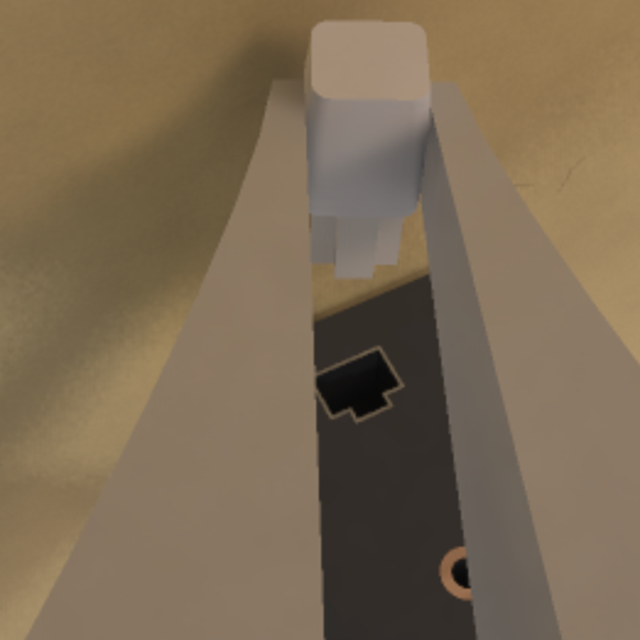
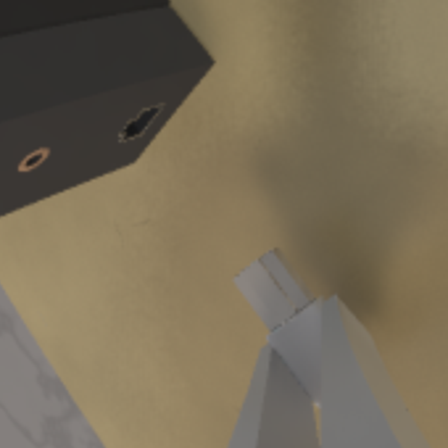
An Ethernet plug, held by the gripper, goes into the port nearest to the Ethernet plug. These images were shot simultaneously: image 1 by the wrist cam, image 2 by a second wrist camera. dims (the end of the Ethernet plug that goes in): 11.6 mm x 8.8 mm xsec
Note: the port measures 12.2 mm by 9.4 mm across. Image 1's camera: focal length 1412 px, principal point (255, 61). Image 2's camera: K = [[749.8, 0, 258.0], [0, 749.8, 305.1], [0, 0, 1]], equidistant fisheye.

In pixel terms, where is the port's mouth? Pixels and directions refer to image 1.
(355, 382)
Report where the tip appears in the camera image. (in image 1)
(352, 244)
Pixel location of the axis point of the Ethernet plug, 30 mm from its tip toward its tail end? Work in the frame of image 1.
(365, 101)
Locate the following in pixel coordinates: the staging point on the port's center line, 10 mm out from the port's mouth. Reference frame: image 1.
(359, 350)
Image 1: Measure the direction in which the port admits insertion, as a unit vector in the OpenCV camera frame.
[0.00, 0.66, 0.75]
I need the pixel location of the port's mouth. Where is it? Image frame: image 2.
(142, 122)
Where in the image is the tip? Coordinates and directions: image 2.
(255, 262)
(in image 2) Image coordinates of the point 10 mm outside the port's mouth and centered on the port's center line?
(165, 154)
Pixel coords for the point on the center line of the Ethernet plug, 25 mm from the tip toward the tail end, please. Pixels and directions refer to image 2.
(319, 350)
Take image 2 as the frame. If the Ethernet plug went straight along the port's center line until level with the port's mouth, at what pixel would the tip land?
(144, 113)
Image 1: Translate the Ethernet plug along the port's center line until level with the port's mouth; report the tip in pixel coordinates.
(337, 402)
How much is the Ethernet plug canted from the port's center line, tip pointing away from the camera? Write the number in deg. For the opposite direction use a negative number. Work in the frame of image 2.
0
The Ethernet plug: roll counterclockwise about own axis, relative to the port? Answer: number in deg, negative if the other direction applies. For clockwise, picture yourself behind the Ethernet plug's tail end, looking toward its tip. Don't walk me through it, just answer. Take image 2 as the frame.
-27
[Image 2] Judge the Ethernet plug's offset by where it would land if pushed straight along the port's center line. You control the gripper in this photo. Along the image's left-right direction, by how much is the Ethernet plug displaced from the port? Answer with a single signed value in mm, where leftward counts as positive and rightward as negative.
-2 mm
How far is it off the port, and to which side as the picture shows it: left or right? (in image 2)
2 mm to the right
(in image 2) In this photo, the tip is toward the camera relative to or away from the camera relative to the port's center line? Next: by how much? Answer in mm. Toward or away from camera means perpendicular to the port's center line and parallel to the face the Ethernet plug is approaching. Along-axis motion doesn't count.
Toward, 4 mm
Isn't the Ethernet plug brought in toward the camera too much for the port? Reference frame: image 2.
Yes
